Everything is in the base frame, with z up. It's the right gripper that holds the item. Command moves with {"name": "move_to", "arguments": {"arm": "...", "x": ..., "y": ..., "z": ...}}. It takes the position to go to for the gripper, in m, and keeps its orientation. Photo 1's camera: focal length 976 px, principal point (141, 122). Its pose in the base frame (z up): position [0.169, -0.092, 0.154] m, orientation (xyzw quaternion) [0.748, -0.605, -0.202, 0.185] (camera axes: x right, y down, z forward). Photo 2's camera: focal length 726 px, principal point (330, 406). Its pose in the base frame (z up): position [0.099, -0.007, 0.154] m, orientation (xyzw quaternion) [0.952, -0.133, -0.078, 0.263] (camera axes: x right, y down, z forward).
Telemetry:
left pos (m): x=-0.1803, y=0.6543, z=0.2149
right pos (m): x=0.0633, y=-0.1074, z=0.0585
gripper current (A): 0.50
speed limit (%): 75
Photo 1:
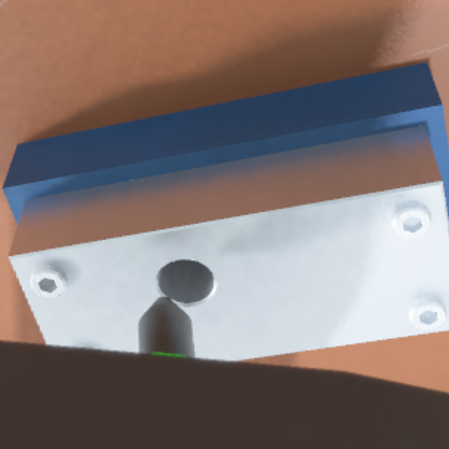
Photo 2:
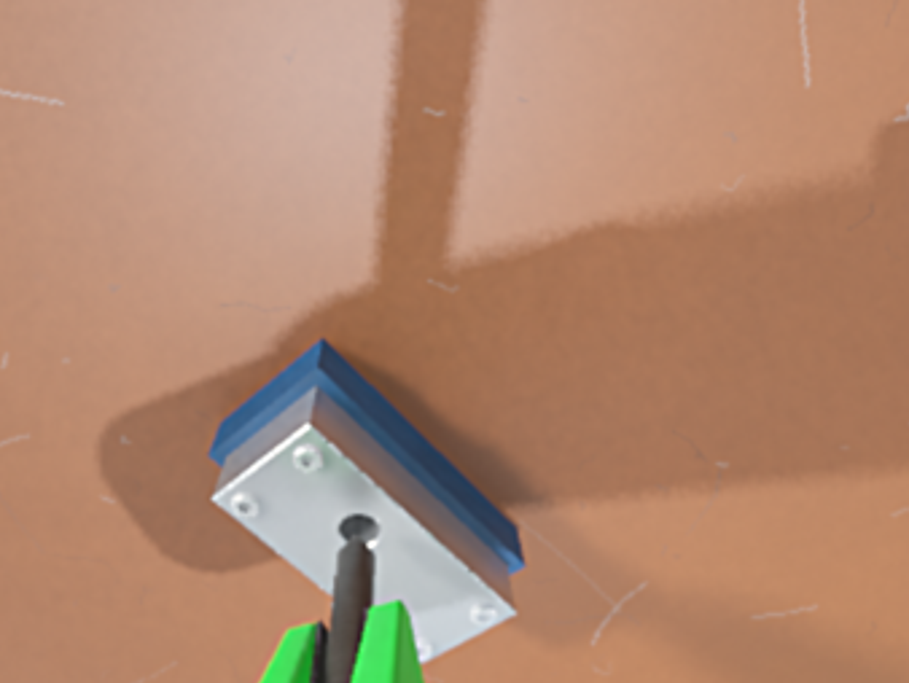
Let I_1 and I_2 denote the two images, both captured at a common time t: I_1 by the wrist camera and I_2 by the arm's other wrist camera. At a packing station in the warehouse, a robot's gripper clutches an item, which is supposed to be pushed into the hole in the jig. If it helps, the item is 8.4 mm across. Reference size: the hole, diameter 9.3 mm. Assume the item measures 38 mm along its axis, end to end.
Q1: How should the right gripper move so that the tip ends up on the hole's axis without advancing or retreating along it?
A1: {"name": "move_to", "arguments": {"arm": "right", "x": 0.0623, "y": -0.1110, "z": 0.0585}}
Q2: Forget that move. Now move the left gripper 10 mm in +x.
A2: {"name": "move_to", "arguments": {"arm": "left", "x": -0.1703, "y": 0.6543, "z": 0.2149}}
